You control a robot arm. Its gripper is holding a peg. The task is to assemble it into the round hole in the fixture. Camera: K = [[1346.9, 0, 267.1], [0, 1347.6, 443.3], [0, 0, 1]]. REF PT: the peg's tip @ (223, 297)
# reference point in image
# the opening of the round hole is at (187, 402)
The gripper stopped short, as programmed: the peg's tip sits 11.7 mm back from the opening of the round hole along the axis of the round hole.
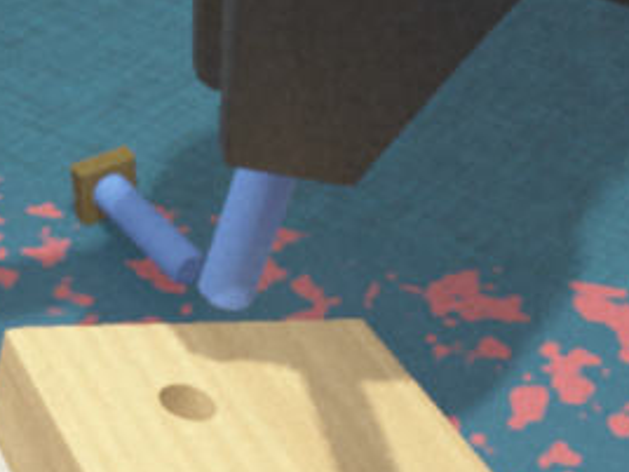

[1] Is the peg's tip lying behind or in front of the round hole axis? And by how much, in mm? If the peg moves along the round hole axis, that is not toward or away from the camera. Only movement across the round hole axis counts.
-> behind, 10.8 mm
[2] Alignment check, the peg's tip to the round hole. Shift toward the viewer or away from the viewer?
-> toward
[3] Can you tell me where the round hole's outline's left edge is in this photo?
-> (159, 392)
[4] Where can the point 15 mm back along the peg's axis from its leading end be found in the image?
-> (255, 208)
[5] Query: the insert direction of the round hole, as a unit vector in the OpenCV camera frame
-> [-0.30, 0.76, 0.57]
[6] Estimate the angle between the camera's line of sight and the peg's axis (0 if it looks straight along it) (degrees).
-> 59 degrees
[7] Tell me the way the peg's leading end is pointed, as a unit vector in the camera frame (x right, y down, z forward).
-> [-0.30, 0.75, 0.59]
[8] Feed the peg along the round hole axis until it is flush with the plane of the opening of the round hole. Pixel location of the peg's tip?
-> (201, 363)
